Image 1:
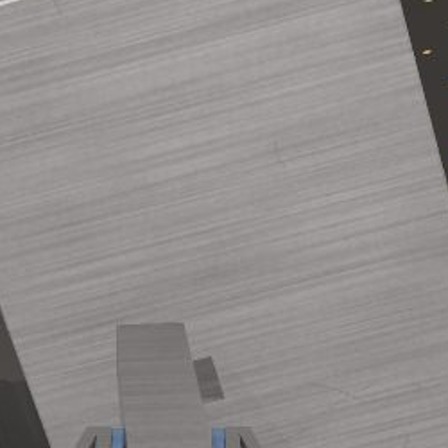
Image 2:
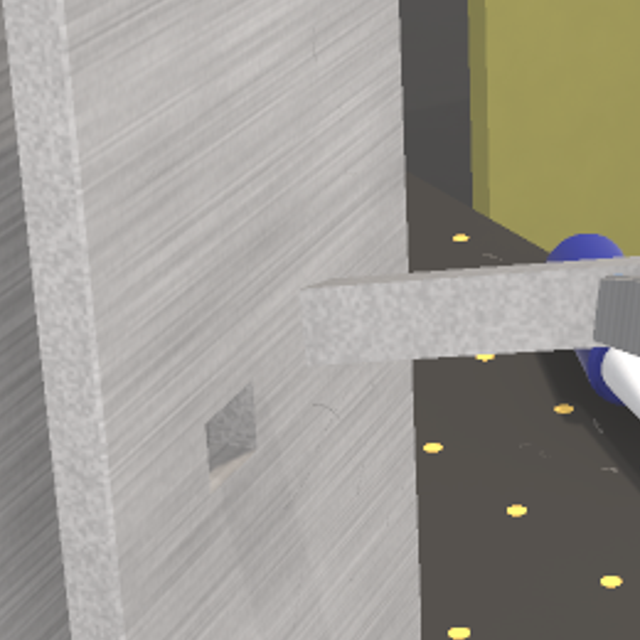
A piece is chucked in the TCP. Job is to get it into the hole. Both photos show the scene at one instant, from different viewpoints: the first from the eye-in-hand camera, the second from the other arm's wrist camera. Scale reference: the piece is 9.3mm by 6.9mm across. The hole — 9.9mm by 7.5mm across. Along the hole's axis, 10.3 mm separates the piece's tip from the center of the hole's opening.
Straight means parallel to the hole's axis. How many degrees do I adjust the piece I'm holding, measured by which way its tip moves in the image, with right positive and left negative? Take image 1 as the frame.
5°
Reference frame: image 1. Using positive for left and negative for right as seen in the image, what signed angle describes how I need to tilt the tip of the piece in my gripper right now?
-5°
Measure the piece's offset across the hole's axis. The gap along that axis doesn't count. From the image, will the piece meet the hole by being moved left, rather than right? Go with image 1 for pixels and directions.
No
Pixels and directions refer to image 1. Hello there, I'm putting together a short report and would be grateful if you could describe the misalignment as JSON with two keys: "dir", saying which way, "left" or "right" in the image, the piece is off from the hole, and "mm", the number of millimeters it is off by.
{"dir": "left", "mm": 5.3}
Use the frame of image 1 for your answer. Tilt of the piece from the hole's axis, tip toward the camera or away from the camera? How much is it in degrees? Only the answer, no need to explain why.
away, 10°
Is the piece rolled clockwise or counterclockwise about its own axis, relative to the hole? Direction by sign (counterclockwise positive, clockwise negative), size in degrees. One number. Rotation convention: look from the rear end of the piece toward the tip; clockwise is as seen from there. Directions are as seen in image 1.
-16
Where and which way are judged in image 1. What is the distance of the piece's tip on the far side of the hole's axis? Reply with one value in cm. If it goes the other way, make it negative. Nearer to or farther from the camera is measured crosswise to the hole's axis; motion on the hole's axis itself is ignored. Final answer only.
-1.28
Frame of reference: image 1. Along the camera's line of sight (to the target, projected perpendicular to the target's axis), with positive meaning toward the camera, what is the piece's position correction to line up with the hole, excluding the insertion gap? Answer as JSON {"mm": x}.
{"mm": -12.8}
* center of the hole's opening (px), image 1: x=186, y=385
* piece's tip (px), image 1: x=150, y=347
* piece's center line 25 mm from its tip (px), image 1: x=163, y=433
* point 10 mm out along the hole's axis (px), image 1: x=185, y=428
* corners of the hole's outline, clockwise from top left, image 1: x=146, y=372, x=211, y=356, x=224, y=398, x=161, y=414
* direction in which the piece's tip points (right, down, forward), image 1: [-0.09, -0.07, 0.99]
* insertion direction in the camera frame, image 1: [0.01, -0.24, 0.97]
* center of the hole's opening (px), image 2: x=232, y=436
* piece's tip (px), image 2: x=319, y=321
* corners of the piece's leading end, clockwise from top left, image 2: x=298, y=289, x=331, y=278, x=338, y=352, x=306, y=365
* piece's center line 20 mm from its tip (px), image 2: x=533, y=306
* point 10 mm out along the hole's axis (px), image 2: x=328, y=451
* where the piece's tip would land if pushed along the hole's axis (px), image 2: x=216, y=307
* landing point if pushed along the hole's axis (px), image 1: x=152, y=307
